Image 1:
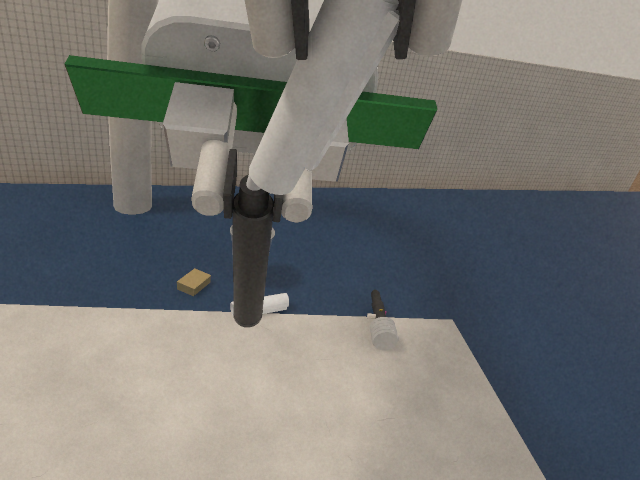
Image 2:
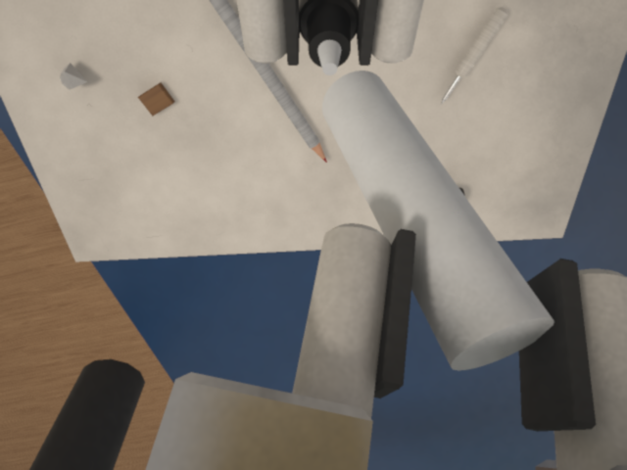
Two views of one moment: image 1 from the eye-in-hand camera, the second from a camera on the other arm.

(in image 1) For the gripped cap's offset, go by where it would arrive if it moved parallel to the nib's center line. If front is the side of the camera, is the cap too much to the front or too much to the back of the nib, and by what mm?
Too much to the front, 4.8 mm.

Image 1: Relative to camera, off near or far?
Near

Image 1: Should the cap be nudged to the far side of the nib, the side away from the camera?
Yes

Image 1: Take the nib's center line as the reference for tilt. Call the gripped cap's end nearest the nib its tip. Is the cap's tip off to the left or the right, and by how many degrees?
The left, 17°

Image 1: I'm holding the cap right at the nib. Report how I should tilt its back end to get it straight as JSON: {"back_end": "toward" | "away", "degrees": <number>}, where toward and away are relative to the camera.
{"back_end": "toward", "degrees": 7}

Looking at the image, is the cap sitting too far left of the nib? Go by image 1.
No
